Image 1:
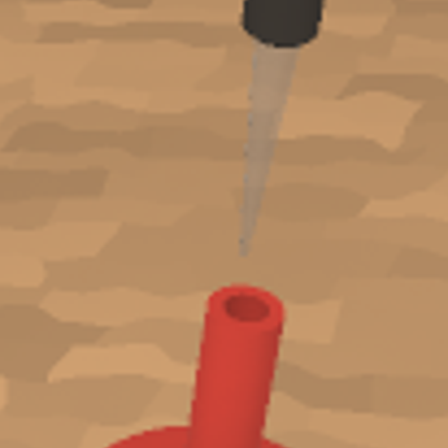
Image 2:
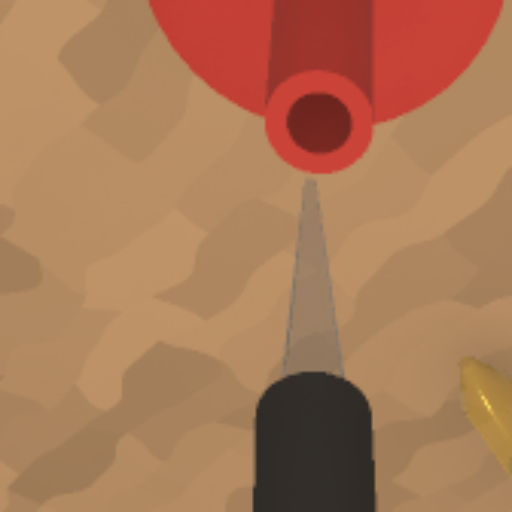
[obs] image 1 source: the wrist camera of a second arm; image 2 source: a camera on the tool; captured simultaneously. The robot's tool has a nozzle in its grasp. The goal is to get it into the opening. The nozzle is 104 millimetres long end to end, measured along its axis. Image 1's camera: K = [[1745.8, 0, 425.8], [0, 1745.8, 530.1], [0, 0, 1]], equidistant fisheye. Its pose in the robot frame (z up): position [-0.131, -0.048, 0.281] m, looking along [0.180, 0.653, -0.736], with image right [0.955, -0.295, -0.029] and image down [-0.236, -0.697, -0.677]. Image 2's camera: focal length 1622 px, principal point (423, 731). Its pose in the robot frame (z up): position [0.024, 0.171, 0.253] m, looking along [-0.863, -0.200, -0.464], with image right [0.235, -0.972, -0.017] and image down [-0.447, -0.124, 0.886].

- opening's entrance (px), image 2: (319, 123)
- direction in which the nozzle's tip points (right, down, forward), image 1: [-0.19, 0.70, 0.69]
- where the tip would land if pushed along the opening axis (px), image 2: (312, 137)
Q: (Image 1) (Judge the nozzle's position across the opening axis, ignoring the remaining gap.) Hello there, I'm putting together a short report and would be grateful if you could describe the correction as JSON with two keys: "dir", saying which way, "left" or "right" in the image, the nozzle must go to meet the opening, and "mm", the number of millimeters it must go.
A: {"dir": "right", "mm": 1.8}
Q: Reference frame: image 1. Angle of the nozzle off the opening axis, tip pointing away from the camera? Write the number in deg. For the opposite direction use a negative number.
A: 2.2
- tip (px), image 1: (243, 253)
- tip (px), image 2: (310, 183)
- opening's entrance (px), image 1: (246, 308)
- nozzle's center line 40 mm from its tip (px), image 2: (313, 426)
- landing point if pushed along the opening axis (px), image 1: (234, 306)
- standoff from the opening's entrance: 9.8 mm
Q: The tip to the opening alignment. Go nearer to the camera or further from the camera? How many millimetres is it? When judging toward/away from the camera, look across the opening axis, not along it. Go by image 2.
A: nearer, 1.6 mm
